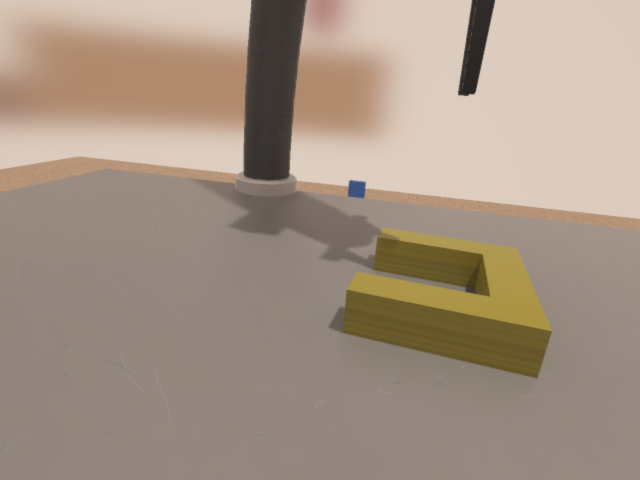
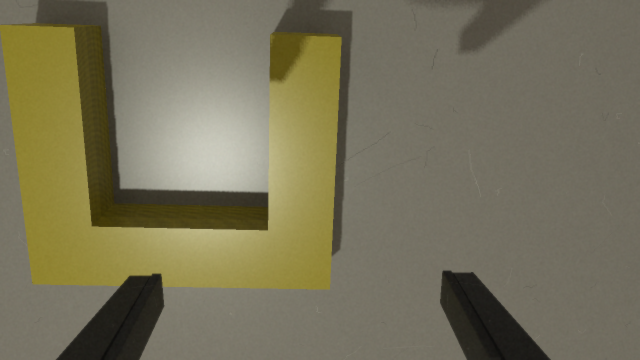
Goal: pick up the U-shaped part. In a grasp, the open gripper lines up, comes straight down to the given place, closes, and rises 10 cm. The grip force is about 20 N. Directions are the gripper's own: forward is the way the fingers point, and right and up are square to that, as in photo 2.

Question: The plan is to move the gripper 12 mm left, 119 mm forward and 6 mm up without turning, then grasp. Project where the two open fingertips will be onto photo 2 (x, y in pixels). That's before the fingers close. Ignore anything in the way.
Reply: (201, 139) and (346, 139)

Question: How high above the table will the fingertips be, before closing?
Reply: 24 mm

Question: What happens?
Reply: It's held firmly, and lifts cleanly.
